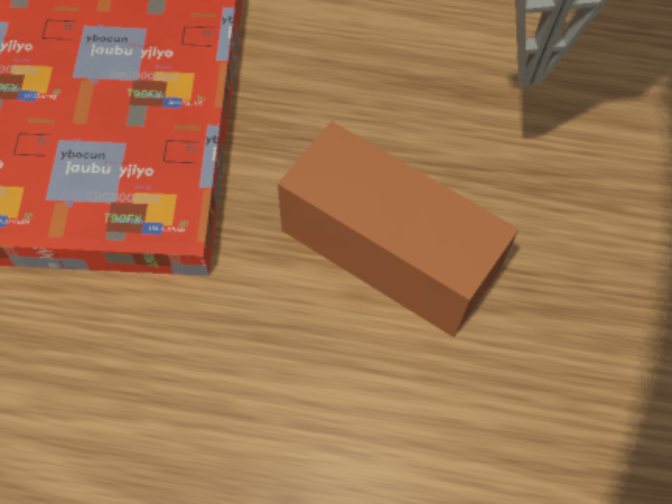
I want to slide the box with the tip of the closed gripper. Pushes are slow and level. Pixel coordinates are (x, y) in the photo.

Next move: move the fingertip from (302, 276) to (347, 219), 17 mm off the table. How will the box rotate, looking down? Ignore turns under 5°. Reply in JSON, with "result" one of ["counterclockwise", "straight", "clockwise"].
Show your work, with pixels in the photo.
In the photo, it goes mostly up.
The center of mass is at (392, 229). Projected to the push's height, it's at (391, 236).
The push's line passes left of the center of mass.
Pushing up, left of the center of mass, turns it clockwise.
Answer: {"result": "clockwise"}
